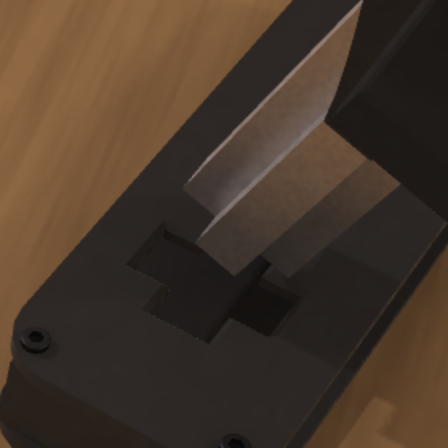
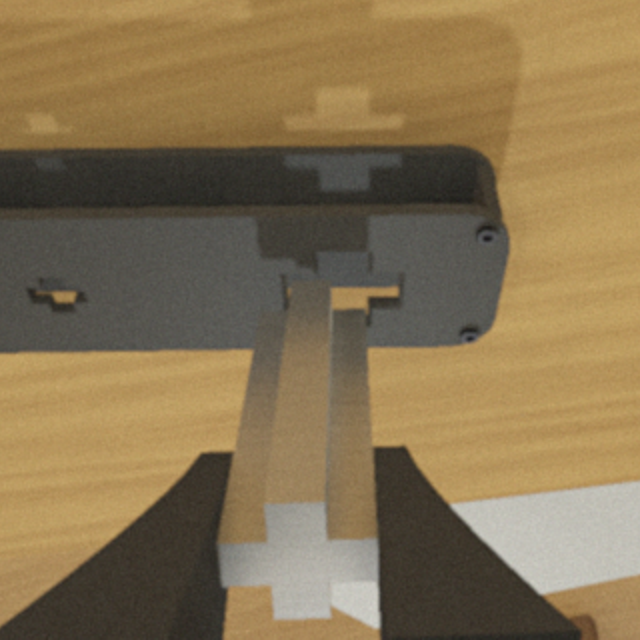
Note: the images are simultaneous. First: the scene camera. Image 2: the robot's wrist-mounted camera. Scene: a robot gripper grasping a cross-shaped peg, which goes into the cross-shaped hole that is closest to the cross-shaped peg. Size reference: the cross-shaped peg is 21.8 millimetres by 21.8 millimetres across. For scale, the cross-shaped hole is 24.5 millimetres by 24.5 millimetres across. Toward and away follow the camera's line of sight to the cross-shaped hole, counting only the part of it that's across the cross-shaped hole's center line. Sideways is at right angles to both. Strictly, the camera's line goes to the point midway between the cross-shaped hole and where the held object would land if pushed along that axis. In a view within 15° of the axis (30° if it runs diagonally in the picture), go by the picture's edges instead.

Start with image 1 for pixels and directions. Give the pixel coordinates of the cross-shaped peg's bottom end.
[247, 218]
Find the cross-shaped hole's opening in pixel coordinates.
[217, 278]
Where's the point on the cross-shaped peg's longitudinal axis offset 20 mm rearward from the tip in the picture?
[319, 150]
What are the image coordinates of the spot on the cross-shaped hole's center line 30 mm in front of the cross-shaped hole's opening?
[262, 140]
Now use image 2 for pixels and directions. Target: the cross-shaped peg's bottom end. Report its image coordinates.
[313, 325]
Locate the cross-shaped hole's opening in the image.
[343, 292]
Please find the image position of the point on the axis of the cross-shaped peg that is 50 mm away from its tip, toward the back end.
[301, 522]
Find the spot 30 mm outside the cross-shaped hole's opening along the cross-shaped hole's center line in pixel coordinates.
[343, 420]
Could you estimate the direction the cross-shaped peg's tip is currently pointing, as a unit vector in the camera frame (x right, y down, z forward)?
[-0.02, -0.37, 0.93]
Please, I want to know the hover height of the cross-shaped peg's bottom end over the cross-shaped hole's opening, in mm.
8.6 mm
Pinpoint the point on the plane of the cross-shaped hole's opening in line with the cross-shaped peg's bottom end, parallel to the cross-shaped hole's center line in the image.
[314, 292]
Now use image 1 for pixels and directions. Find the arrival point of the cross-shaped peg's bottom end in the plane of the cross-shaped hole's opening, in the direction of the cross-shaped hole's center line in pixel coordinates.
[234, 255]
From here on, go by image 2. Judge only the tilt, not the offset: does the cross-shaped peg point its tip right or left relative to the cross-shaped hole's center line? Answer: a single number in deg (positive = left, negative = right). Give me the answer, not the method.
-1
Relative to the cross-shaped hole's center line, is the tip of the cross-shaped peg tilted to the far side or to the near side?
Far side
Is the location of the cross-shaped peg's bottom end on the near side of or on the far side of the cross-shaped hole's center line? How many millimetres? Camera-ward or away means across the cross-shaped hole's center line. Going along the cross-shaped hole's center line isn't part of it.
Far side, 0.4 mm
